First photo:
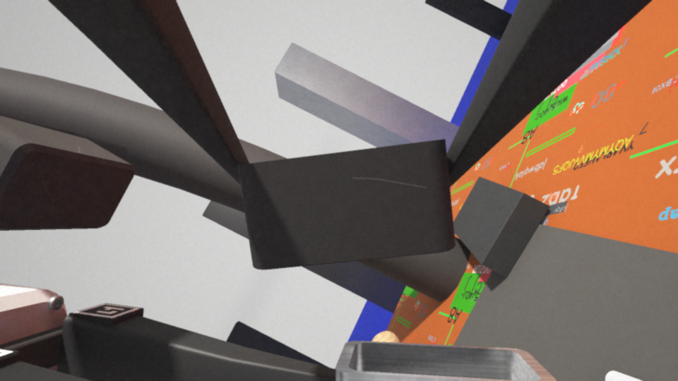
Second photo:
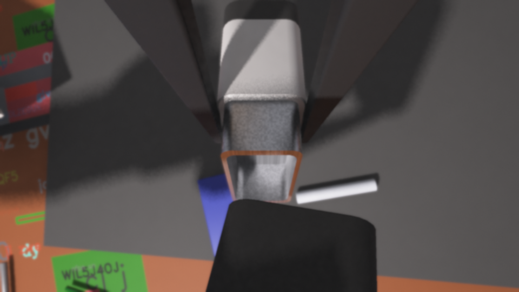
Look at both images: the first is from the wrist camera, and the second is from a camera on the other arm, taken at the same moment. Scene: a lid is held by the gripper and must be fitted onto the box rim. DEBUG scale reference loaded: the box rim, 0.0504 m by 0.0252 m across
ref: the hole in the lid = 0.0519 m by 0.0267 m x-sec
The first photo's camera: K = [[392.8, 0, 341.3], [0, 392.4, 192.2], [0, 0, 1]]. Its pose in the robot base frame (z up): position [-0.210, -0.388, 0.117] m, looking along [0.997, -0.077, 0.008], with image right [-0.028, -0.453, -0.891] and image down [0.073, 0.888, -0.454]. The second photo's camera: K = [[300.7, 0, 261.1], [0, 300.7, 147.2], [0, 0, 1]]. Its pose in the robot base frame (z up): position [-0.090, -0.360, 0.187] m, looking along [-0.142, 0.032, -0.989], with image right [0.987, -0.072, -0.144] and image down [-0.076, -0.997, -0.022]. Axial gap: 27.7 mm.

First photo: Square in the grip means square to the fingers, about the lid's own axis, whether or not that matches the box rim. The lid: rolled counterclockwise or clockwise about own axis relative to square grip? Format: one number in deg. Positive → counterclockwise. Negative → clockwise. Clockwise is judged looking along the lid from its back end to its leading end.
-4.1
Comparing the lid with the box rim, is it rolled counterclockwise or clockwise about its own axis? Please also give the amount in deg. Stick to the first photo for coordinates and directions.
2.4 deg counterclockwise
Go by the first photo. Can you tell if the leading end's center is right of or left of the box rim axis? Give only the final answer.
Left
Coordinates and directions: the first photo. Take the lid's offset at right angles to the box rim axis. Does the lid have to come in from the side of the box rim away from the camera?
Yes
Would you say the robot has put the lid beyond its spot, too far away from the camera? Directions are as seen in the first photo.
Yes
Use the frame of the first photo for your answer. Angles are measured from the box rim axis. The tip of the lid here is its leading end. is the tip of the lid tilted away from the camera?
yes
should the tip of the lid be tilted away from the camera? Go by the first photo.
no
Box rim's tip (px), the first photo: (437, 359)
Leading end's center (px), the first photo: (353, 247)
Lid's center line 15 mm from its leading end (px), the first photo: (347, 196)
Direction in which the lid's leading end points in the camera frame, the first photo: [0.12, 0.99, 0.10]
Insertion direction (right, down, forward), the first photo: [-0.01, 1.00, -0.07]
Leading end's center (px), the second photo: (293, 249)
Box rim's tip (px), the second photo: (261, 181)
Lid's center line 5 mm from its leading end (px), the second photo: (291, 269)
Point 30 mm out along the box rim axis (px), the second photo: (261, 268)
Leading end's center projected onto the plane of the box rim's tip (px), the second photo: (289, 154)
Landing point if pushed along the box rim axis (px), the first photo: (353, 344)
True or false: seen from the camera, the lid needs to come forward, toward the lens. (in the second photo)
False
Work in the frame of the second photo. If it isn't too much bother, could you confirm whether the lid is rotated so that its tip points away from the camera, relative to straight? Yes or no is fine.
Yes
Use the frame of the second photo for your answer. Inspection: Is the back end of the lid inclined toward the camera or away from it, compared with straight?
The back end is inclined 6.8° toward the camera.
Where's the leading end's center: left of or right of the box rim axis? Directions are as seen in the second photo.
Right
